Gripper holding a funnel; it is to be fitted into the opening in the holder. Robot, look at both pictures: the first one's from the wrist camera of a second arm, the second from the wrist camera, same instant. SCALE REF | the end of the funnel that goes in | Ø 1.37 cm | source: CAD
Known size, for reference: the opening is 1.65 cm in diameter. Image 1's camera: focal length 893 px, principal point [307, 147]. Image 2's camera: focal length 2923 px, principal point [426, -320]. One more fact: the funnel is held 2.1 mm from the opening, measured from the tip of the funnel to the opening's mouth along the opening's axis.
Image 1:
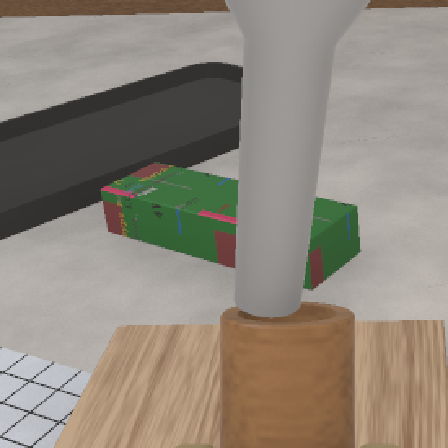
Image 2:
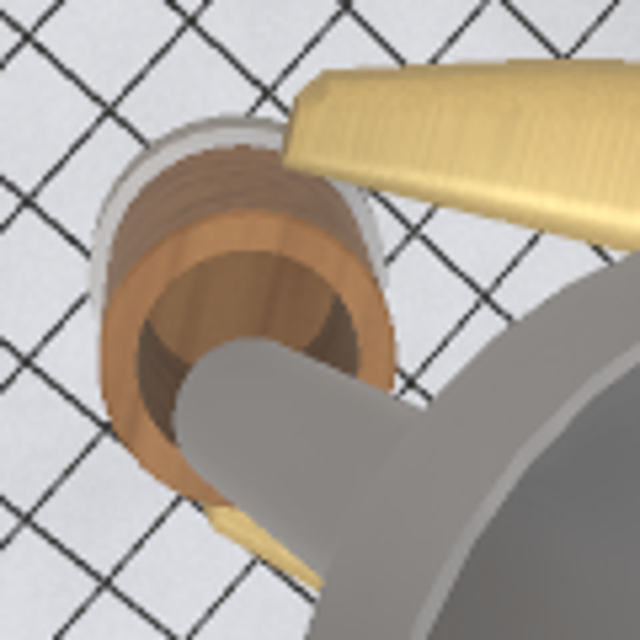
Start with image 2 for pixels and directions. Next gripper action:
Swing the funnel's tail end 19 deg left, pivoting on its tip. Move the funnel 3.3 mm up in the image. Then slide it straight in.
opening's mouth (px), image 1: [287, 312]
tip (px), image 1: [267, 300]
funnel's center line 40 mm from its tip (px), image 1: [288, 60]
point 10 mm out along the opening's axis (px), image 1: [287, 251]
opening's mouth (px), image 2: [248, 361]
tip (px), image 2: [245, 413]
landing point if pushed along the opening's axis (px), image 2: [244, 406]
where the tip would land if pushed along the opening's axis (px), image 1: [267, 313]
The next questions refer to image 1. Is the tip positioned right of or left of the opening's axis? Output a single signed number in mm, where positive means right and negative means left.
-3.3
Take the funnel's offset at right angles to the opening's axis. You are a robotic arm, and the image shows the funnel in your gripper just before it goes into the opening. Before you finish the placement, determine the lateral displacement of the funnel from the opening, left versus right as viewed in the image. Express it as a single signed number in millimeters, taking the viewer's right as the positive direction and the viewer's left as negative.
-3.3 mm
